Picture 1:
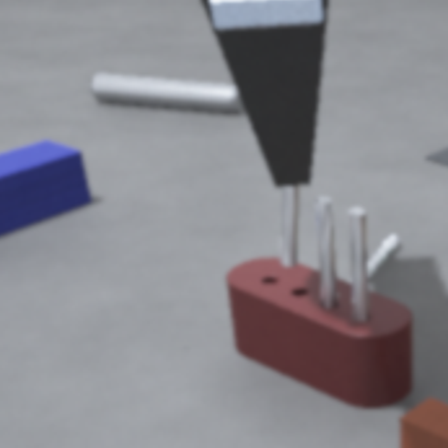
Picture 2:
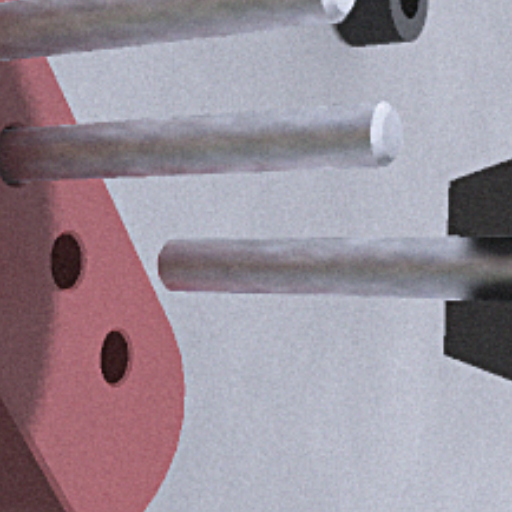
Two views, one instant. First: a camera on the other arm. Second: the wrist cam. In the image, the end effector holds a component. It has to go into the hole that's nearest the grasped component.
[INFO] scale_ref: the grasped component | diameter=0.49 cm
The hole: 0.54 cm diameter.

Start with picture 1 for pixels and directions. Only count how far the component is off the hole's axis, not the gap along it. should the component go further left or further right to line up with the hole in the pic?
further right
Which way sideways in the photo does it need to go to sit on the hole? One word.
right
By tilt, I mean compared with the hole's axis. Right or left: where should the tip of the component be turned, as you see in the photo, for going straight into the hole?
right
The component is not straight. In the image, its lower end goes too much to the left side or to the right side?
left
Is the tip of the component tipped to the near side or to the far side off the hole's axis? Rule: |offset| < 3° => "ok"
ok
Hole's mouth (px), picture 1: [299, 291]
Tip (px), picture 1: [289, 264]
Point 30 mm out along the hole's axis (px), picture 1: [291, 200]
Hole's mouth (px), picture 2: [68, 261]
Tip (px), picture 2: [169, 265]
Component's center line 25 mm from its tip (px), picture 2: [434, 267]
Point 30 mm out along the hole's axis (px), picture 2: [383, 263]
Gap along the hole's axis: 9.2 mm
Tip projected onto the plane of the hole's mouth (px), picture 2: [83, 264]
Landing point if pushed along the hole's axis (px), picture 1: [291, 291]
